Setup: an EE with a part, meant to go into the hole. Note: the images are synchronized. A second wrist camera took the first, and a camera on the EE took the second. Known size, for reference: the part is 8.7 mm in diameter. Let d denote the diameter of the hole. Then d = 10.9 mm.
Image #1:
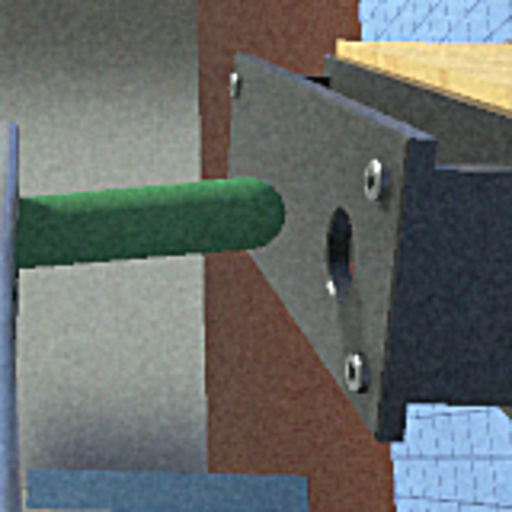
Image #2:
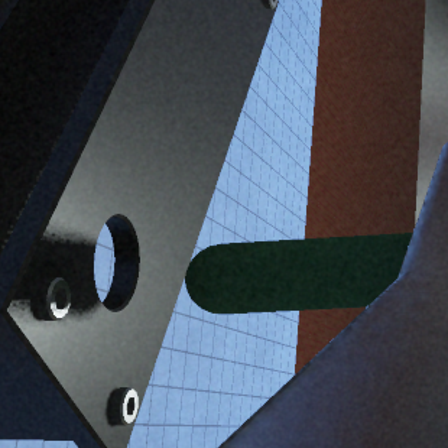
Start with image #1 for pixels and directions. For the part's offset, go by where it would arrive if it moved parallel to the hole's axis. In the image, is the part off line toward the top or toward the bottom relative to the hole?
Toward the top
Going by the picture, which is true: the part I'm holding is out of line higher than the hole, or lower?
higher
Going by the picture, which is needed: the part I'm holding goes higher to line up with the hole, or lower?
lower
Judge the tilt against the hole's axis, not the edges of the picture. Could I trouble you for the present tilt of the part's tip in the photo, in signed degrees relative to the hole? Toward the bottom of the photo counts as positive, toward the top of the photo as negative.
-6°
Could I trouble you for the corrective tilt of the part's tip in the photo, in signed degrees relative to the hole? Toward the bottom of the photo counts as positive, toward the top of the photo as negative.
+6°
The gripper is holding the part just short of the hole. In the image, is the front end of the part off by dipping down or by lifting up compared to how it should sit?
up
